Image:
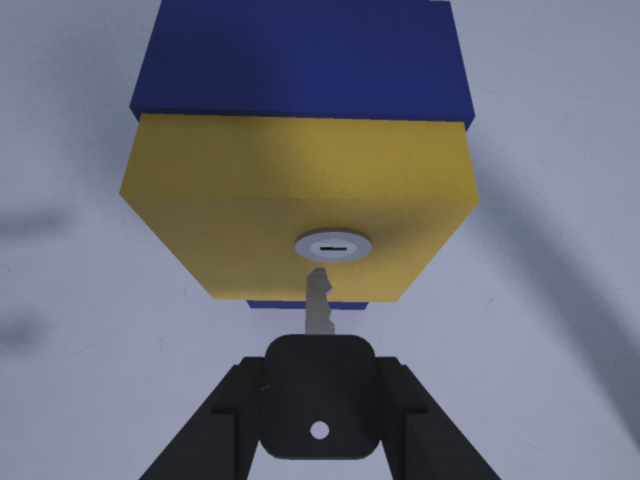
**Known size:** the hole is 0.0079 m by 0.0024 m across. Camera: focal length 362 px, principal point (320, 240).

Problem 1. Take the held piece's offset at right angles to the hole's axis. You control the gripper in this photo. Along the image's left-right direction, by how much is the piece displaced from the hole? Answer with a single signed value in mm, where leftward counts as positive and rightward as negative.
+4 mm
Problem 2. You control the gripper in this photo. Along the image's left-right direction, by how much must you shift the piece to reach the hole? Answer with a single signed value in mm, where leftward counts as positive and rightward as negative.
-4 mm
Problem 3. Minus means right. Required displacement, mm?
-4 mm
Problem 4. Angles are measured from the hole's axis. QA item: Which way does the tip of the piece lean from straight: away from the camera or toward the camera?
The tip leans 15.4° away from the camera.
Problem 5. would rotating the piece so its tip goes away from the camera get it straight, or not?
no
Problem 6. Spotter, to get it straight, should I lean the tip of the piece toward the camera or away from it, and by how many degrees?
Toward the camera, 15.4°
